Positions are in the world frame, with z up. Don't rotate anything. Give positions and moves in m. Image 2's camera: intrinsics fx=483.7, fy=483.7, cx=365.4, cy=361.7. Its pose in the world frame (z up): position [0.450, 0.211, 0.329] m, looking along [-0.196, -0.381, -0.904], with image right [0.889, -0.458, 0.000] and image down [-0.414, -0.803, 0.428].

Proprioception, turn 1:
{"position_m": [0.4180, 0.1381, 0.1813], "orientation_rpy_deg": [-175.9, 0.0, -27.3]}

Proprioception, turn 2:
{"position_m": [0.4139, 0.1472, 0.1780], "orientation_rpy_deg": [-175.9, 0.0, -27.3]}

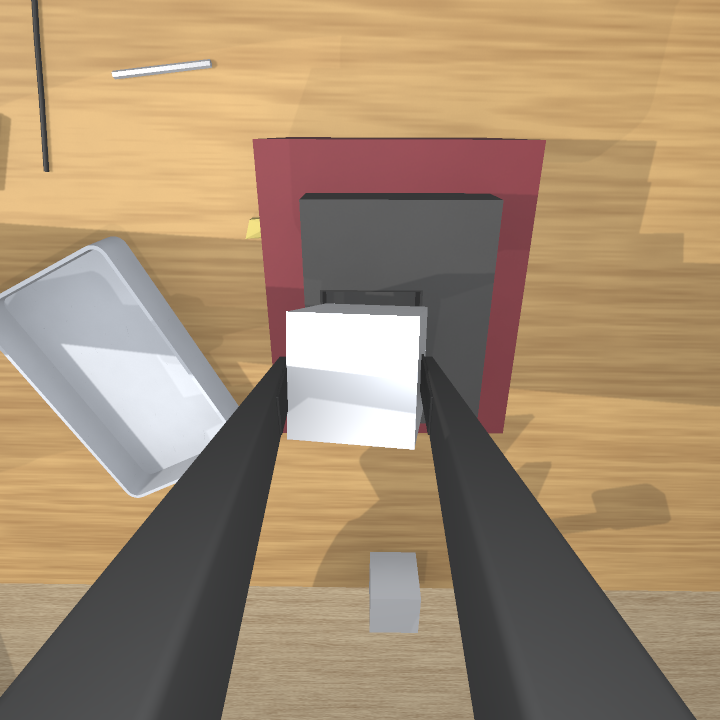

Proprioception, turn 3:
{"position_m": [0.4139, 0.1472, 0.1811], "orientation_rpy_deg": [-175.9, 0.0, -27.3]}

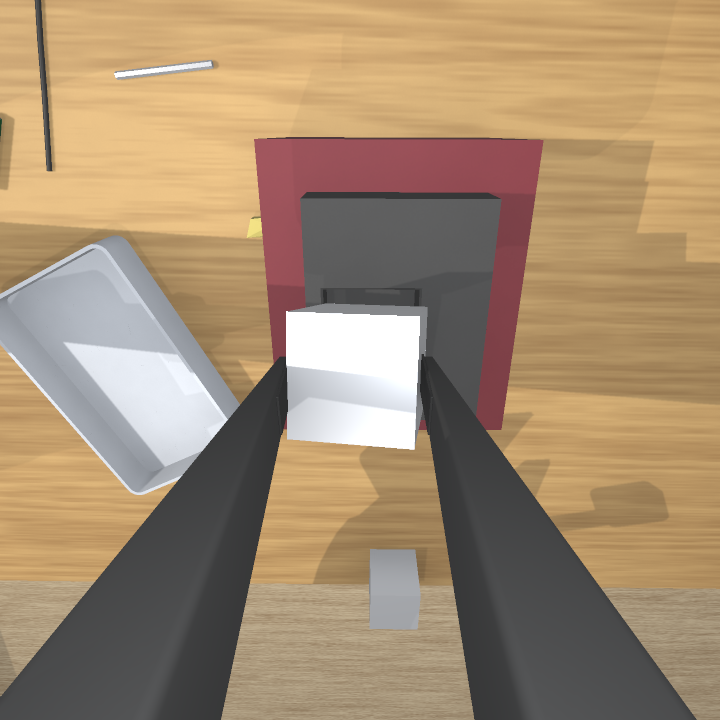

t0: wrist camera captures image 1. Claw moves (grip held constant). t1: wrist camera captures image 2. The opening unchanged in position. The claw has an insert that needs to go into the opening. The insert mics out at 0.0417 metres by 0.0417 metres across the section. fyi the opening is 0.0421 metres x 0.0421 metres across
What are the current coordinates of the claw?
[0.4139, 0.1472, 0.1811]

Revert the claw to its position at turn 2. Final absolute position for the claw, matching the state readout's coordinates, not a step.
[0.4139, 0.1472, 0.1780]
